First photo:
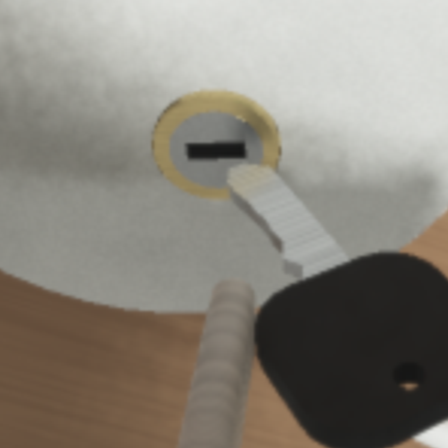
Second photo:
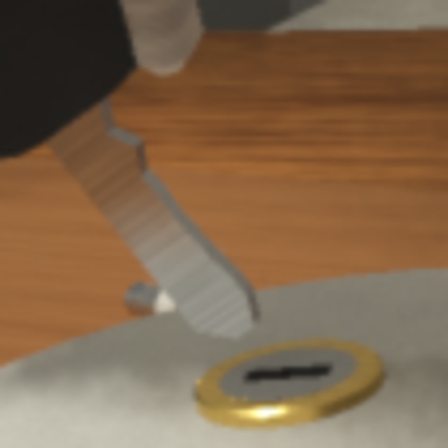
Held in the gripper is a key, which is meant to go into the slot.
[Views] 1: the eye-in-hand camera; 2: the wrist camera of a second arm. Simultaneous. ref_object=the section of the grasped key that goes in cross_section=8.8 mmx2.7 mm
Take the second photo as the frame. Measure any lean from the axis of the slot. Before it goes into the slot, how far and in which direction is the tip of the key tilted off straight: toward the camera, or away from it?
8° toward the camera
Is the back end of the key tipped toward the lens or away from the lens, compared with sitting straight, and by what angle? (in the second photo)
Away from the lens, 8°
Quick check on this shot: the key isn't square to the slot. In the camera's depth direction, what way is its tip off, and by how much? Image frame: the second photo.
Toward the camera, 8°
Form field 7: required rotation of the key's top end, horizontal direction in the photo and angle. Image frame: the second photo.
Right, 28°
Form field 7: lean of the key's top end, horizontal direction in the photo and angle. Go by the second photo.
Left, 28°
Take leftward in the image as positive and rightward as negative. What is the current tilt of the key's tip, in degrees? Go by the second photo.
-28°
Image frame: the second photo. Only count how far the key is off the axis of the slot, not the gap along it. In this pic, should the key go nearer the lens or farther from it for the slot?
Nearer
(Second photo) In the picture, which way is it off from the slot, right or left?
left
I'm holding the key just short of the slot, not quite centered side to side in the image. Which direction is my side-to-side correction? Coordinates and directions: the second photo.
Rightward.
